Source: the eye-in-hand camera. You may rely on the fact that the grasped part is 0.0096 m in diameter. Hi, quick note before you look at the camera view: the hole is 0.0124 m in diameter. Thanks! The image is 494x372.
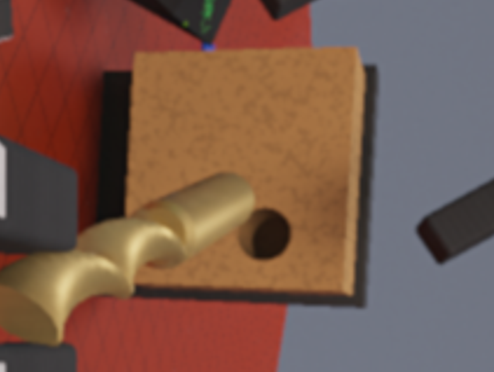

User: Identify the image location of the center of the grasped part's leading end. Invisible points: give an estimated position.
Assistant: (226, 199)

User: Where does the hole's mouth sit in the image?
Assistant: (264, 234)

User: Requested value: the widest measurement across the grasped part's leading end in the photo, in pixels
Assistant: 46 px

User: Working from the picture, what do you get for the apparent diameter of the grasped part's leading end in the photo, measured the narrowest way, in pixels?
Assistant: 45 px

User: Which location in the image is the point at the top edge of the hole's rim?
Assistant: (264, 207)

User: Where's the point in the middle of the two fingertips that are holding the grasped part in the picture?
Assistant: (40, 298)

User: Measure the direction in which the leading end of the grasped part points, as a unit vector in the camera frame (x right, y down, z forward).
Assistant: [0.39, -0.23, 0.89]

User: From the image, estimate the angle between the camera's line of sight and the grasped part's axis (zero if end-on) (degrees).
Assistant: 14°

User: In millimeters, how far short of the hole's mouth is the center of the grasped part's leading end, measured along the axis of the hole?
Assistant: Hard to tell from nearly end-on: probably 70 to 99 mm. A side view would settle it.

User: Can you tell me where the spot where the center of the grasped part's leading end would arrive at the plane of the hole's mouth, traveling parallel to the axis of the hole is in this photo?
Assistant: (283, 236)

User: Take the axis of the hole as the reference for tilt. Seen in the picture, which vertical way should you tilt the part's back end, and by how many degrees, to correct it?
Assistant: Up, 13°

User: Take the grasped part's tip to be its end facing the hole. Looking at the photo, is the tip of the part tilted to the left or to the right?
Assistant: To the right.

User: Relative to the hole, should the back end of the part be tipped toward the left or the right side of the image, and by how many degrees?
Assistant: Toward the right side, 3 degrees

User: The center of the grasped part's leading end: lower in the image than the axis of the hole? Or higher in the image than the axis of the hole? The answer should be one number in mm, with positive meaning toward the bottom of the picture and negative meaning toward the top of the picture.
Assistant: 0.7

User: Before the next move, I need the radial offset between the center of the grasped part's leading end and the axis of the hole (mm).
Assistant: 4.3 mm
